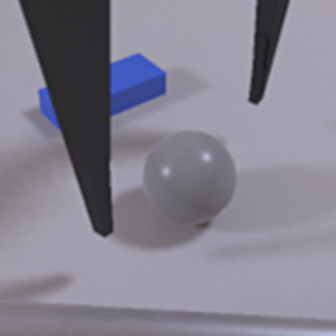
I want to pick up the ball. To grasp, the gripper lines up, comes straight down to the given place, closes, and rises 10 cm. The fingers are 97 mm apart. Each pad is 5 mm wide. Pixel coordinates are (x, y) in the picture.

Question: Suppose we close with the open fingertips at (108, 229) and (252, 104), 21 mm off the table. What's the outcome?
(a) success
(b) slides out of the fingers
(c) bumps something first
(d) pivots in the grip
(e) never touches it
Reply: a
